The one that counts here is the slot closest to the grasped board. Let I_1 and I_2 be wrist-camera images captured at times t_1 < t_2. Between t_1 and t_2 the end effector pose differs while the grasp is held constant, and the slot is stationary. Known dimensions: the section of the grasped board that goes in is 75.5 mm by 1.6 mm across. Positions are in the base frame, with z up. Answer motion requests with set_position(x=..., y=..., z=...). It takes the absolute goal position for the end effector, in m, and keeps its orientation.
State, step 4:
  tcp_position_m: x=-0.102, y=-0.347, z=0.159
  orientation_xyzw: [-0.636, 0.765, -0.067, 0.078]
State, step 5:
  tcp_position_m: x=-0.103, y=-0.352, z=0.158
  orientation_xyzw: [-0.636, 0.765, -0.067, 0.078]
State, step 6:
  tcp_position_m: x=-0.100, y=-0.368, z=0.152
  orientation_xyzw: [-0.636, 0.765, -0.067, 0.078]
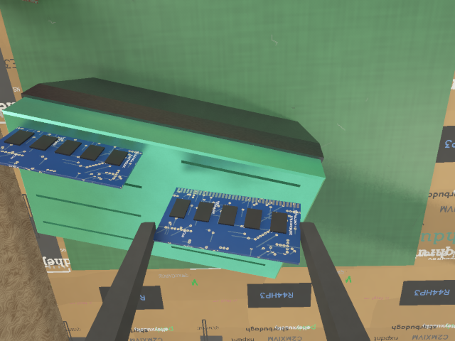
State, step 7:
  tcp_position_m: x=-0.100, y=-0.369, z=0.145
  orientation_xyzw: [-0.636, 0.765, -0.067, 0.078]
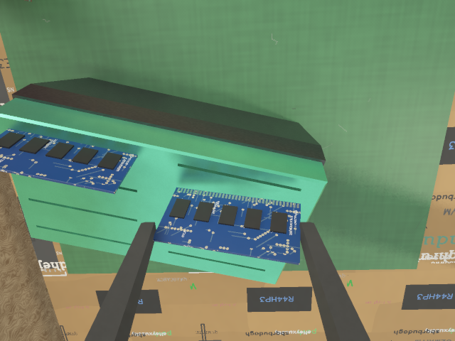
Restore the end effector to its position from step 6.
set_position(x=-0.100, y=-0.368, z=0.152)
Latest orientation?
[-0.636, 0.765, -0.067, 0.078]
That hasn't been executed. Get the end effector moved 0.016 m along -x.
set_position(x=-0.116, y=-0.369, z=0.145)
